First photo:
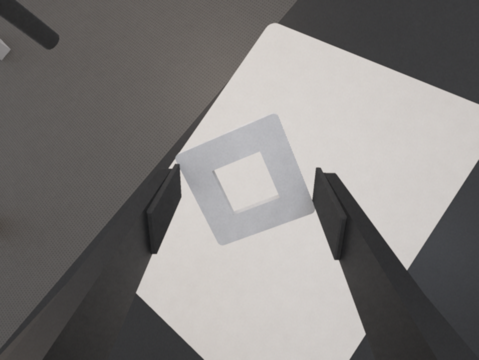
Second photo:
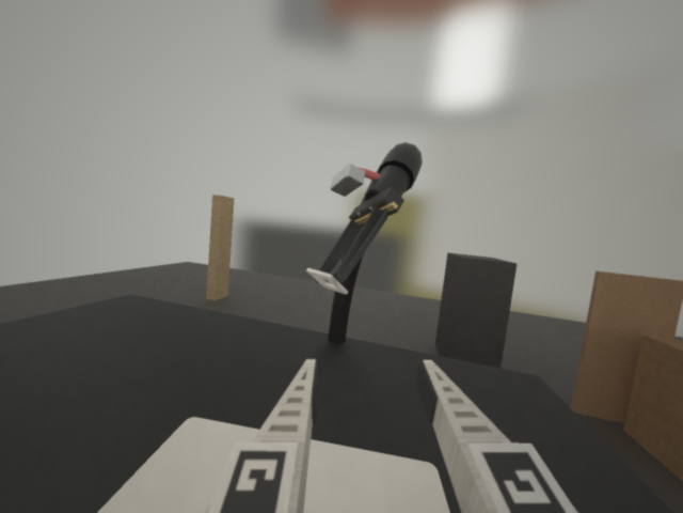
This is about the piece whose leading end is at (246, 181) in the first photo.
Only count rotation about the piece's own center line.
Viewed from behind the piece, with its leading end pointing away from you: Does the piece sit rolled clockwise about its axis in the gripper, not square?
no
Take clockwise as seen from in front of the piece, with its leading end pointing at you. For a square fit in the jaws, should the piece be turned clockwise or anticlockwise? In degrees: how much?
25° anticlockwise
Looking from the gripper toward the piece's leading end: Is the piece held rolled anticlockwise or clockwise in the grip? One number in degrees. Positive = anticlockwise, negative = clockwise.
25
